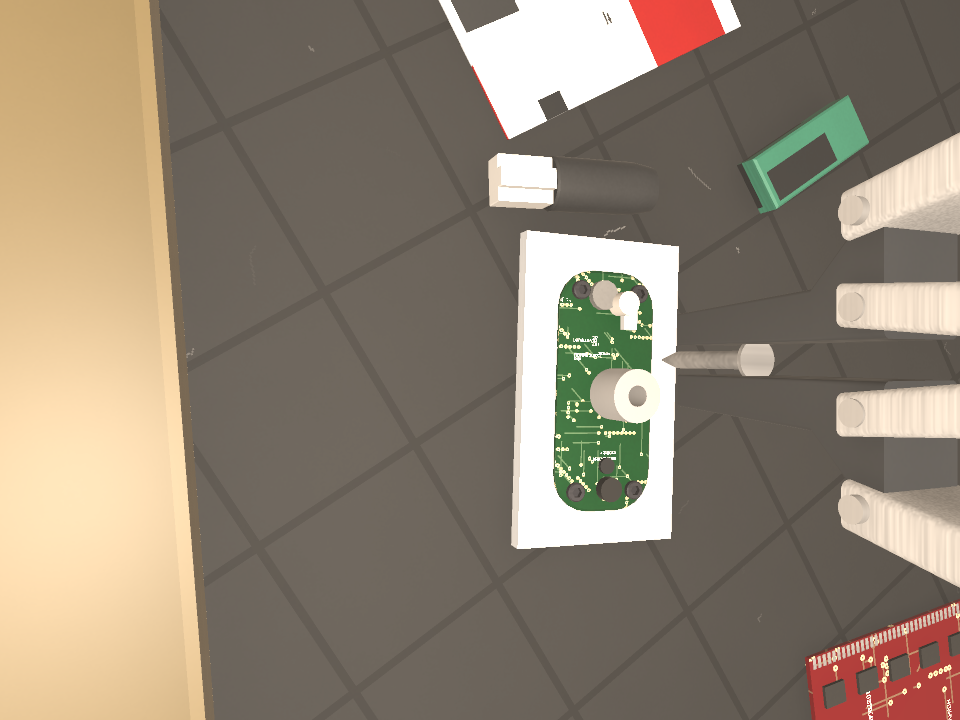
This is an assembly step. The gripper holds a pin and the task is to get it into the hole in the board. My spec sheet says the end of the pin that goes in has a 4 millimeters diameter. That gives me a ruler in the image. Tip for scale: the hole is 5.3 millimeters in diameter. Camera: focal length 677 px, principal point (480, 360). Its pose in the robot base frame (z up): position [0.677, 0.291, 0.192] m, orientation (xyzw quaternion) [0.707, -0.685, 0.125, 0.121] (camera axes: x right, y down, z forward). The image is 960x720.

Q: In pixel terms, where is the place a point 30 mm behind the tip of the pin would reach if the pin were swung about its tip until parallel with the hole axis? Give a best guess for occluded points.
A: (749, 359)
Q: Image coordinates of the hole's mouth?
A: (637, 396)
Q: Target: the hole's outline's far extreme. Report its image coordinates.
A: (646, 396)
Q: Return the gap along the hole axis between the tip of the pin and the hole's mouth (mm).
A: 1.7 mm
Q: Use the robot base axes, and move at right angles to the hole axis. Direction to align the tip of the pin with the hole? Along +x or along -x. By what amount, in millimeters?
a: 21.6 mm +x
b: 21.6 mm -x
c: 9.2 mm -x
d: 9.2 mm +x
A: c
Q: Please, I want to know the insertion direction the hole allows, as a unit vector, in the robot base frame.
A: [0.00, 0.00, -1.00]
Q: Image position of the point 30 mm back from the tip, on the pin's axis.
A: (749, 359)
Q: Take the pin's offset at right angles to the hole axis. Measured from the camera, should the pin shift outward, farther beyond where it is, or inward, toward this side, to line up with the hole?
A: Inward
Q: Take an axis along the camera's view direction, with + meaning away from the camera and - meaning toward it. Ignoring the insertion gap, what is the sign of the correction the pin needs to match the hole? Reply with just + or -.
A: -
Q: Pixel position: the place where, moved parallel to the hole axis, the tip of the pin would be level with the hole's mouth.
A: (658, 359)
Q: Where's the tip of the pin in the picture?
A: (662, 359)
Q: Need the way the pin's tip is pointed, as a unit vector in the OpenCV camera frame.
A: [-0.34, 0.00, 0.94]
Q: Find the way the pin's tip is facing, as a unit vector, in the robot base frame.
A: [0.00, 0.00, -1.00]
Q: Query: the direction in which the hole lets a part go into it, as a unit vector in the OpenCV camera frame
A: [-0.34, 0.00, 0.94]
